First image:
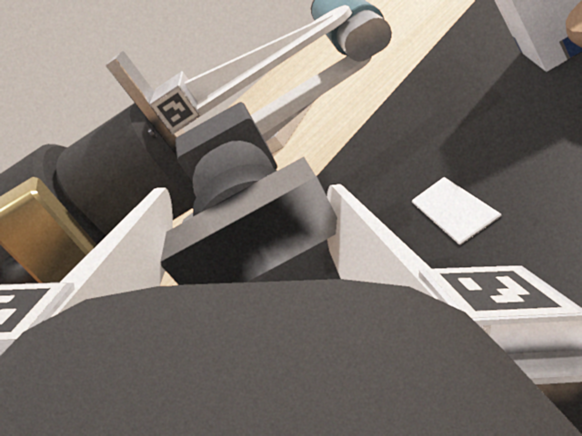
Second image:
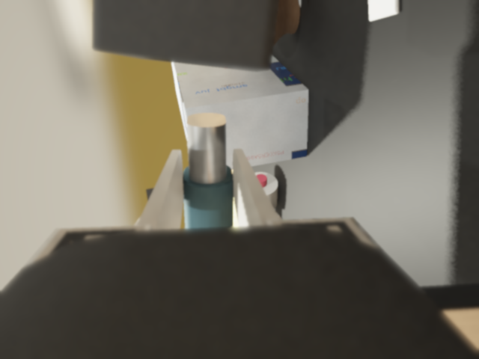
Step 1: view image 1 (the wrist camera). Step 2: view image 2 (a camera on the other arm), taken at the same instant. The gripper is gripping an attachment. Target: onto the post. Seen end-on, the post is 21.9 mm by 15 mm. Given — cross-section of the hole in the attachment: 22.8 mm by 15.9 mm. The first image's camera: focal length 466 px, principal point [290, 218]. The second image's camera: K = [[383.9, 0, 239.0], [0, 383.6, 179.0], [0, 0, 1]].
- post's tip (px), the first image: [368, 39]
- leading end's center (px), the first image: [223, 143]
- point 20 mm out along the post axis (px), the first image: [378, 49]
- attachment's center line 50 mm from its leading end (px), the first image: [241, 203]
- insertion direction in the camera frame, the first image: [-0.07, -0.52, 0.85]
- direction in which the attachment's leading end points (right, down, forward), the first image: [-0.24, -0.53, 0.81]
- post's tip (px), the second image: [206, 119]
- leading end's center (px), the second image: [192, 63]
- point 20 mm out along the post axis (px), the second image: [204, 66]
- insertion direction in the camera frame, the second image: [-0.01, 0.92, 0.39]
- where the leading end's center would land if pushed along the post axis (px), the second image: [198, 208]
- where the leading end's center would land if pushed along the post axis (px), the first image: [226, 120]
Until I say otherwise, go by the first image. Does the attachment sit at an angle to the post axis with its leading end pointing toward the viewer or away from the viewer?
toward
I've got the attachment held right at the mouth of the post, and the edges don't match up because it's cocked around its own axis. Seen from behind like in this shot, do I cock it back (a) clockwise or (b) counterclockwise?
b
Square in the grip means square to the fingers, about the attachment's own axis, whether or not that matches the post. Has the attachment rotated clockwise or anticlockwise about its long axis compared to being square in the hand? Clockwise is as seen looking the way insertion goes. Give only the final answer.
anticlockwise
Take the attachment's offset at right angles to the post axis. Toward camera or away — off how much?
14.9 mm away from the camera.
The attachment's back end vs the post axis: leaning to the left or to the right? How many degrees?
right, 9°
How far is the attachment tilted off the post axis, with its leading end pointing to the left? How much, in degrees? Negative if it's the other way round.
9
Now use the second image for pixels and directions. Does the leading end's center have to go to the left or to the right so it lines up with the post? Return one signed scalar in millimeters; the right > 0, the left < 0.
2.9
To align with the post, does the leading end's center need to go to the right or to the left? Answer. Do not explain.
right
